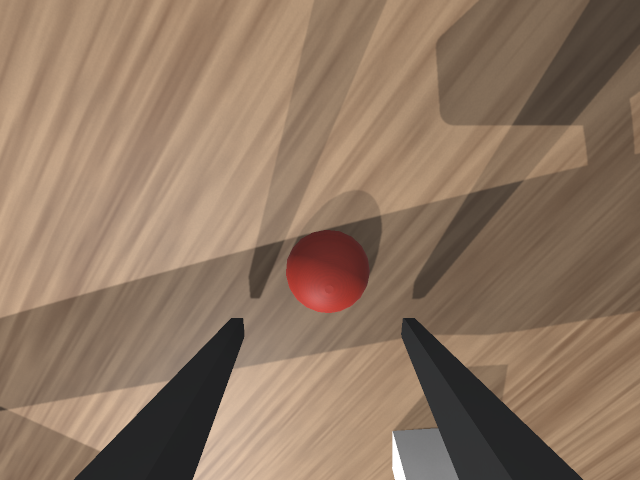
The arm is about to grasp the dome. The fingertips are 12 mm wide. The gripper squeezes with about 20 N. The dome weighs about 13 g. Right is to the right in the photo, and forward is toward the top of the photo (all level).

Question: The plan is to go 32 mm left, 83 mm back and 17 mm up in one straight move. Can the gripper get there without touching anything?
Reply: Yes
